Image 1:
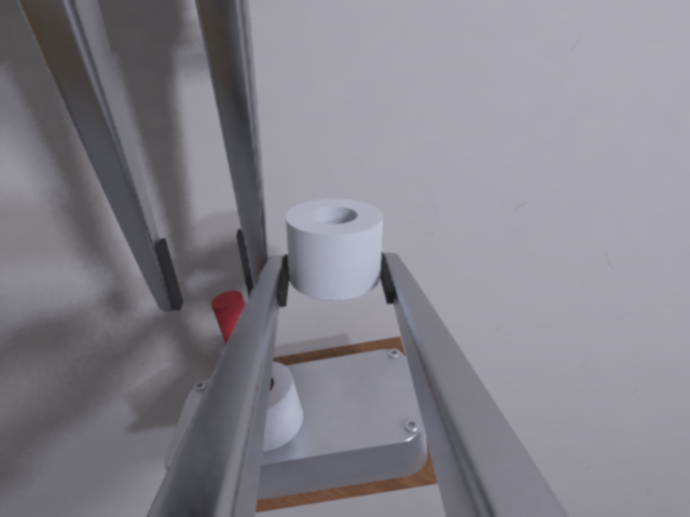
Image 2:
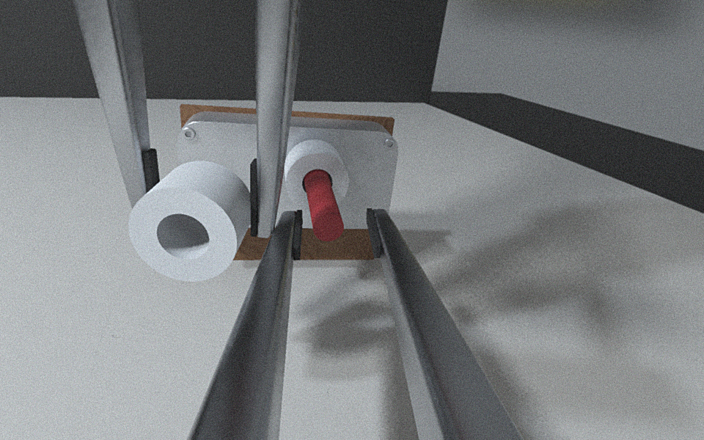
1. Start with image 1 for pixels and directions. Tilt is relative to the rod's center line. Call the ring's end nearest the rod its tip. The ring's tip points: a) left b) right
a

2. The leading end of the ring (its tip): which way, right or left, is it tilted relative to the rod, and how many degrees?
Left, 9°

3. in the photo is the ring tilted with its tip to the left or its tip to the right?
left

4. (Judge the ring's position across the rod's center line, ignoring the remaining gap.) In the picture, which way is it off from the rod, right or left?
right

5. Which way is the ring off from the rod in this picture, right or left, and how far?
Right, 35.1 mm

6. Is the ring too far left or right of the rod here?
right

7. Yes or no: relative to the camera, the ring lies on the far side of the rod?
No
